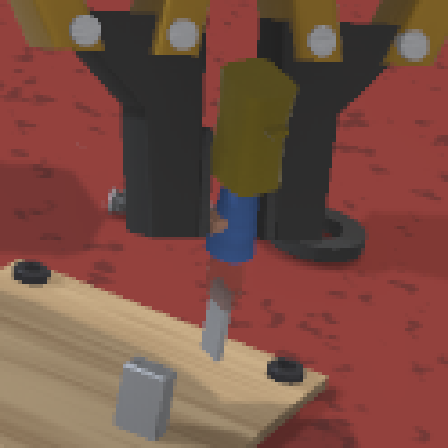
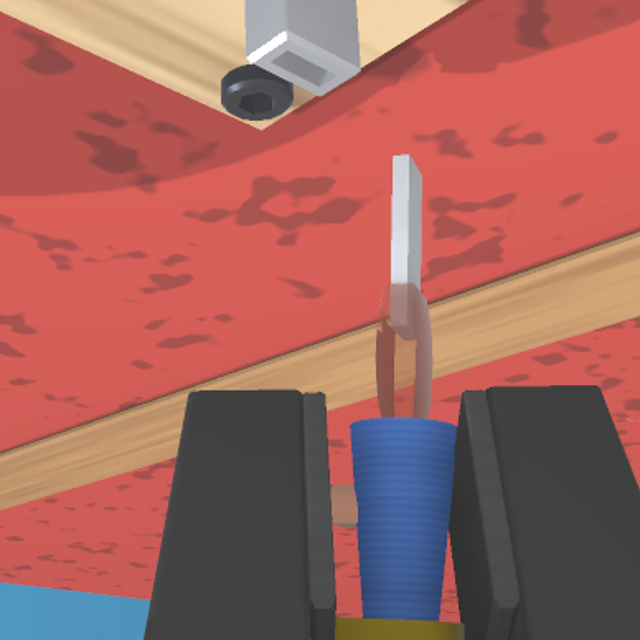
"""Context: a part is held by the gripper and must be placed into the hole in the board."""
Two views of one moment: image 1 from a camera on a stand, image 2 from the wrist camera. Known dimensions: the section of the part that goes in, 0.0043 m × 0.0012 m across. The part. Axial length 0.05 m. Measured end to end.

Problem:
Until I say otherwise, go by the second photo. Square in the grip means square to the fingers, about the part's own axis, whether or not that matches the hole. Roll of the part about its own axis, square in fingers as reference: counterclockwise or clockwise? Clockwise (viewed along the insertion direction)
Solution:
counterclockwise
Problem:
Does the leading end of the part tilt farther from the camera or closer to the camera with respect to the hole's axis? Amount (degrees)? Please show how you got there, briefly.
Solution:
If it were straight, the part would be seen about 60° from end-on
It's seen about 69° from end-on
Its tail end leans 69 - 60 = 9° farther from the camera, so its leading end points closer to the camera
Answer: 9 deg closer
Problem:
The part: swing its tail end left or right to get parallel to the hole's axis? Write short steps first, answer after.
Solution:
Leading end at (407, 165)
30 mm back along its center line: (401, 578)
If it were straight, that would be at (440, 568)
The difference has a component of 37.4 px left
At about 15.15 px/mm, that's 37.4 / 15.15 = 2.5 mm
Its tail end leans asin(2.5 / 30) = 5° that way, so its leading end points right
Answer: right
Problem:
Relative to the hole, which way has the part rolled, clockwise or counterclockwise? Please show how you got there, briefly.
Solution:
Across its leading end, its midline runs from (399, 165) to (415, 164)
Matched to the hole, that would run from (401, 167) to (413, 163)
So it's rolled about 29° clockwise
Answer: clockwise
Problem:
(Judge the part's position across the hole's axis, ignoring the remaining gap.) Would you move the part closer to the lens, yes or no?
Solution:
Yes
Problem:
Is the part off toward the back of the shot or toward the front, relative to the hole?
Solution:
Toward the back
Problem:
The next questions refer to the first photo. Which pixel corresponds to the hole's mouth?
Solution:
(150, 366)
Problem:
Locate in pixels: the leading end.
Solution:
(211, 354)
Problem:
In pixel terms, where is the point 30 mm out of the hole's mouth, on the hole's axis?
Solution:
(182, 189)
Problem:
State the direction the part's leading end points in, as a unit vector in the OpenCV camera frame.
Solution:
[-0.14, 0.90, 0.42]
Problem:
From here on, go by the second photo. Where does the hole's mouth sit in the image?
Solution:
(304, 69)
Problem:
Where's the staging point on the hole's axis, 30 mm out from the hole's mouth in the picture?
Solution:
(322, 471)
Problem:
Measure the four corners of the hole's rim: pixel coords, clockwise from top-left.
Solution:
(270, 62), (287, 50), (337, 76), (320, 87)
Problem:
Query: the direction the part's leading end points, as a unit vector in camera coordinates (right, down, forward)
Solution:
[0.05, -0.97, 0.24]
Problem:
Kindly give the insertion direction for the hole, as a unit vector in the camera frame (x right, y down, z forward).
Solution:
[-0.01, -0.92, 0.39]
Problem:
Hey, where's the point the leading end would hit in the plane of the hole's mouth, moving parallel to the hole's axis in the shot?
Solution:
(403, 106)
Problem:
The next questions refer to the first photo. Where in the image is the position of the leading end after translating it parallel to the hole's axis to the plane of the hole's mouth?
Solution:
(205, 383)
